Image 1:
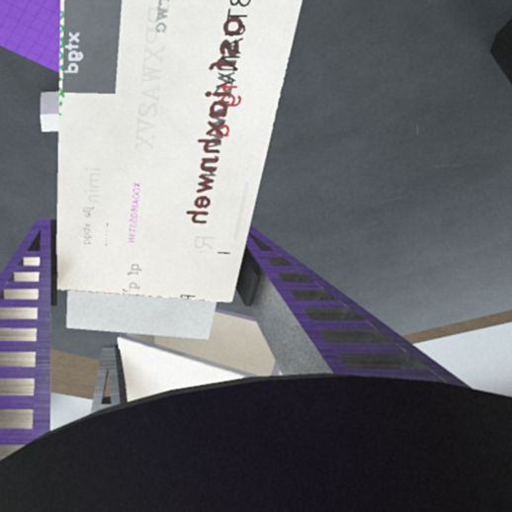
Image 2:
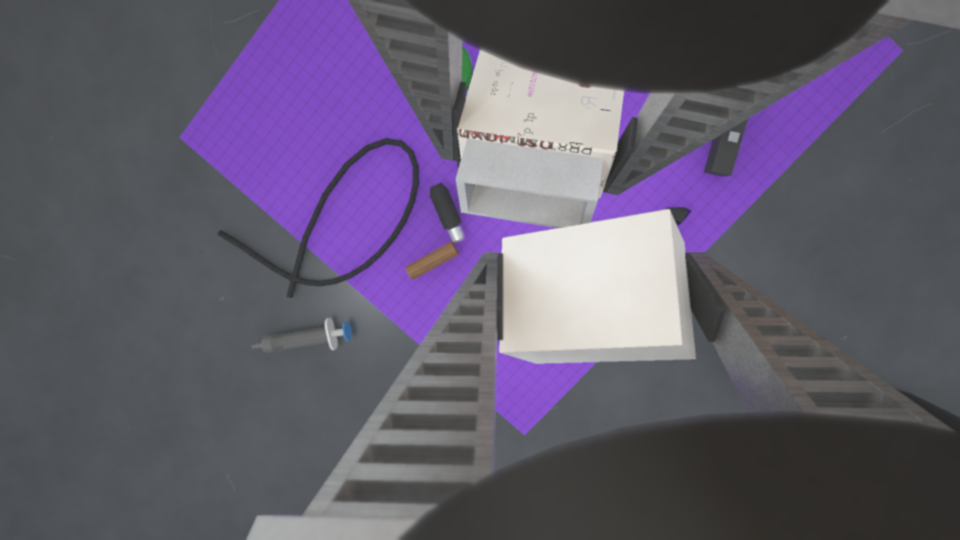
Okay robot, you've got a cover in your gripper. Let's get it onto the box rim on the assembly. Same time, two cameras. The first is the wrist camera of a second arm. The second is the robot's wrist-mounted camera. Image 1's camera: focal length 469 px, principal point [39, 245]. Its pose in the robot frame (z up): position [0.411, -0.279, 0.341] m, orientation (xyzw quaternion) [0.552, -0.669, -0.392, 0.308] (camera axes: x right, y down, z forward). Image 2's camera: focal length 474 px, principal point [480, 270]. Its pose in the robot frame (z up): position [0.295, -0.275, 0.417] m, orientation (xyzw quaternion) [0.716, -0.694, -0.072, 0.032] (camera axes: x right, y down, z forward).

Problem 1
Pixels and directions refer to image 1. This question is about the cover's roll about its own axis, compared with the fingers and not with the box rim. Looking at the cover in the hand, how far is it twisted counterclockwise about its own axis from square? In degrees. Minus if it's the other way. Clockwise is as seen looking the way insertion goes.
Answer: 27.2
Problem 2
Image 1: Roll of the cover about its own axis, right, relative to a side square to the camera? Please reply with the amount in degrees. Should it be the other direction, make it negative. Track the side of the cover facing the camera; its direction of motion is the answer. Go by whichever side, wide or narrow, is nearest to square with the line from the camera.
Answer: -17.7
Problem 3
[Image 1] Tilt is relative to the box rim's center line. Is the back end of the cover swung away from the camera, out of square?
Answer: Yes
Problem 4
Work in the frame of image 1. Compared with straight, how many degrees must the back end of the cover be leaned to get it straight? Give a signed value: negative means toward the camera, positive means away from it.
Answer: -7.5°
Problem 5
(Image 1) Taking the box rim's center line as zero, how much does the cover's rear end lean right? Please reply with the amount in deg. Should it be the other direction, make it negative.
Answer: 8.4
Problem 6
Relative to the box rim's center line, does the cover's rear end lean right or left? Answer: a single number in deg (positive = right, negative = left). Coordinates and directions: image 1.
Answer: 8.4
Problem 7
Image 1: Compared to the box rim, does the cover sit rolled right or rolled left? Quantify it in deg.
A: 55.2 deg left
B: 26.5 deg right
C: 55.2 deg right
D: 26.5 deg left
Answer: D
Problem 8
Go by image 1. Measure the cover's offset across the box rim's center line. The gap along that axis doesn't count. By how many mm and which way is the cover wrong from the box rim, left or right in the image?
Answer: 17.7 mm right
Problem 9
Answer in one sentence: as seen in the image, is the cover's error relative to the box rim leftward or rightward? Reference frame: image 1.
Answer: Its error is rightward.
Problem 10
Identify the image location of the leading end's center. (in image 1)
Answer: [203, 332]
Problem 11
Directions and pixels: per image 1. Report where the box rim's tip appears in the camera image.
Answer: [134, 314]
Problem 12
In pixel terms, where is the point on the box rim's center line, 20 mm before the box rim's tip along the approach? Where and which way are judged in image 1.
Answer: [128, 371]
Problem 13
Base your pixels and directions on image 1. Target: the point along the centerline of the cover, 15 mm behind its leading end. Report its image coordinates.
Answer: [202, 371]
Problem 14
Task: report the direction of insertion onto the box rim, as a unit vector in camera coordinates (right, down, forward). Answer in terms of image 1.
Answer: [0.00, -0.88, -0.47]
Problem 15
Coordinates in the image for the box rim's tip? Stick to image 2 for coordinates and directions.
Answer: [524, 207]
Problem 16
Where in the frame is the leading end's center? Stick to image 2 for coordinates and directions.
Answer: [592, 239]
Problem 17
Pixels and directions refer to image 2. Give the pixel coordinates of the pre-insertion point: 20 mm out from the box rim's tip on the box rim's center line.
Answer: [509, 278]
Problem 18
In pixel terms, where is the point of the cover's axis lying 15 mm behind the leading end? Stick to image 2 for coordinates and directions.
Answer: [594, 297]
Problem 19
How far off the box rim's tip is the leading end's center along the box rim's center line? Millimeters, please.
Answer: 5.2 mm
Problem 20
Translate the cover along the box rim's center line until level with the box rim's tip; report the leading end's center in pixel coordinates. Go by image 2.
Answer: [595, 221]
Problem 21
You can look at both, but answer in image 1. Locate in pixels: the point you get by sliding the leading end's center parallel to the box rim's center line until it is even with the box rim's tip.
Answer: [206, 316]
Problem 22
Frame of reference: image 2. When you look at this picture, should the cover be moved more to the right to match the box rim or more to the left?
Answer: left
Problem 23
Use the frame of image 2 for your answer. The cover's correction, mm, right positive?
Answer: -18.3 mm
